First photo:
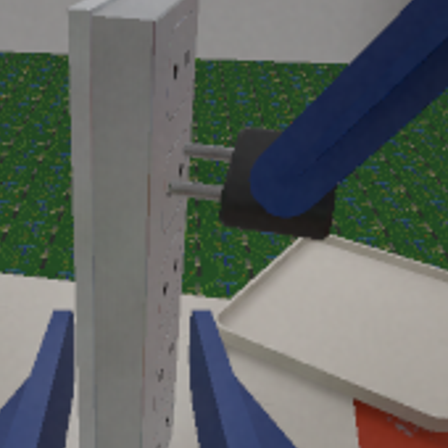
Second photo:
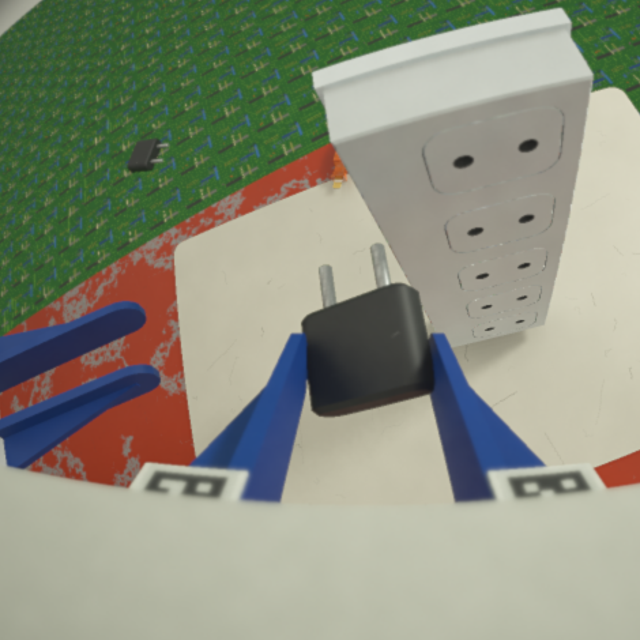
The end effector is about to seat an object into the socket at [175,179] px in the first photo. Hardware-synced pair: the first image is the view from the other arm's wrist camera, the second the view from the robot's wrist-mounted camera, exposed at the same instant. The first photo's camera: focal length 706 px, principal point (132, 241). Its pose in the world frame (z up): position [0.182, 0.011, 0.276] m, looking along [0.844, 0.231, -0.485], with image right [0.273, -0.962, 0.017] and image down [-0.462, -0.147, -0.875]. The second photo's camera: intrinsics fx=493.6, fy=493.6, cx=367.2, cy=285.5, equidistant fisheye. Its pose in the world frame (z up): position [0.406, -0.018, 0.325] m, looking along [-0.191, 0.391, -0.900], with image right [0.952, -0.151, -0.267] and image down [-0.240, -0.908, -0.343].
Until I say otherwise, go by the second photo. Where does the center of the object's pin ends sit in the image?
(350, 256)

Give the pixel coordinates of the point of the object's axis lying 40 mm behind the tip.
(370, 384)

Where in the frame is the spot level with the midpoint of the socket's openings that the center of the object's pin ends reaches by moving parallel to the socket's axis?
(345, 227)

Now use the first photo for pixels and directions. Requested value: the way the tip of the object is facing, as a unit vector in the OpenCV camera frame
[-0.96, -0.15, 0.23]

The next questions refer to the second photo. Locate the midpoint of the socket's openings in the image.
(501, 225)

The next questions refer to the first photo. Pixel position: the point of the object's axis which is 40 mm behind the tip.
(314, 184)

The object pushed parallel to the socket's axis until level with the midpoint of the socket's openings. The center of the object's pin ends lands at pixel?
(143, 163)

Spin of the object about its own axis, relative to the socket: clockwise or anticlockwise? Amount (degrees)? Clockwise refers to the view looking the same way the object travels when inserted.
anticlockwise, 14.7 deg

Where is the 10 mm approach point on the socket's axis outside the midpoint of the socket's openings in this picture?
(201, 182)

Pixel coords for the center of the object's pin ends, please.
(177, 167)

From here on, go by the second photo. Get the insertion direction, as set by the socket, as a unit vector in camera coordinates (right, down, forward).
[-0.15, -0.91, 0.39]

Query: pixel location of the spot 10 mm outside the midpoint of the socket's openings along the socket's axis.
(508, 250)

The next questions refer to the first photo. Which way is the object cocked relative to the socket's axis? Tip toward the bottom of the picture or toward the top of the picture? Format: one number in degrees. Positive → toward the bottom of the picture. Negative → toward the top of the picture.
0.0

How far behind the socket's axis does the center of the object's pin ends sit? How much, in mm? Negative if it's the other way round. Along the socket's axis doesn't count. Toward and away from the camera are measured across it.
-56.0

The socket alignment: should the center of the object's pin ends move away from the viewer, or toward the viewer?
away

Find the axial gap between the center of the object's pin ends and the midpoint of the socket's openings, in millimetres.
10.6 mm

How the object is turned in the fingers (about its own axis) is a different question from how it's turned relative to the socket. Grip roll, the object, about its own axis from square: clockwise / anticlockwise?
anticlockwise

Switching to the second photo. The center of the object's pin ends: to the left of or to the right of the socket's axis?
left

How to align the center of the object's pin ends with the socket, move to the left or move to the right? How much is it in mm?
right, 50.8 mm
